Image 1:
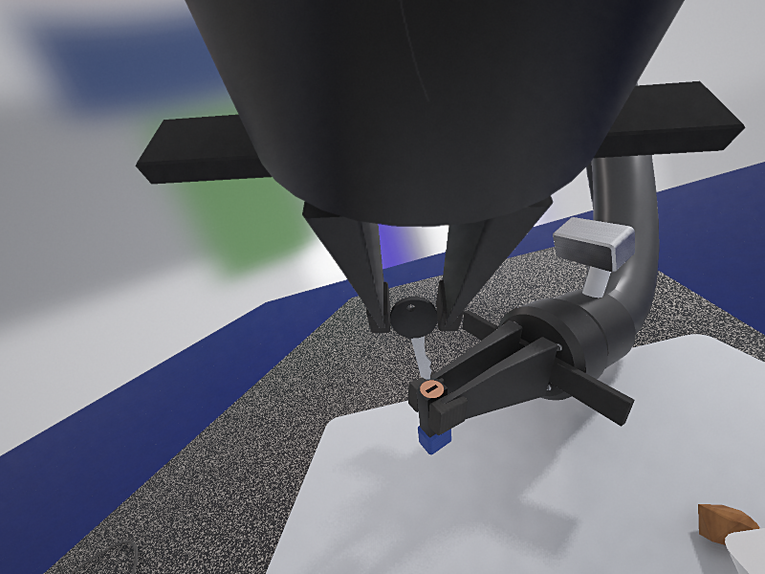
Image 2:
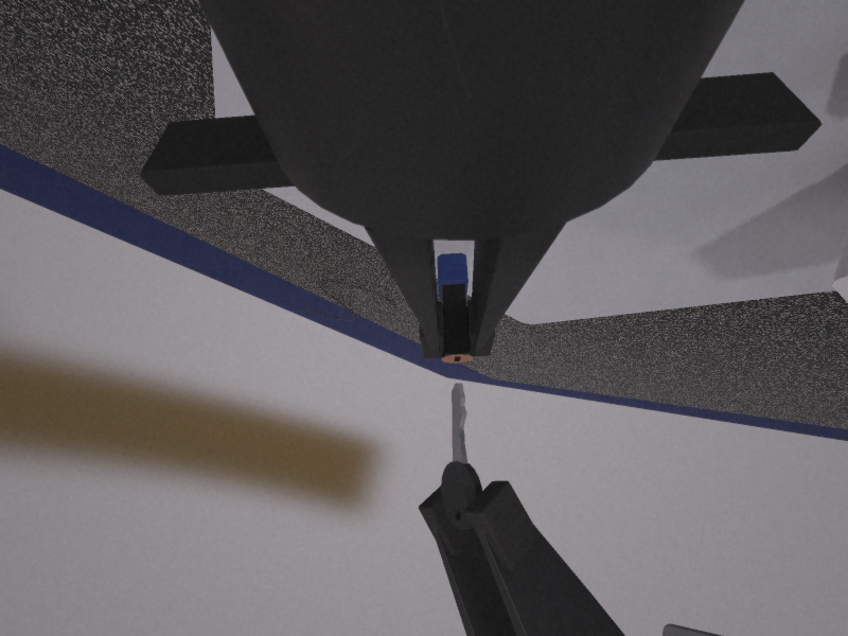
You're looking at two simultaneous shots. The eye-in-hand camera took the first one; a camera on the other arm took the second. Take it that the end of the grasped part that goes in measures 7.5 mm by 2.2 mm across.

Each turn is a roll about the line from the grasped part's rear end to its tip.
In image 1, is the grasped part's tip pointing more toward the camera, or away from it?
away
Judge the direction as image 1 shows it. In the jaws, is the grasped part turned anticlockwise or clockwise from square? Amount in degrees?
0 degrees
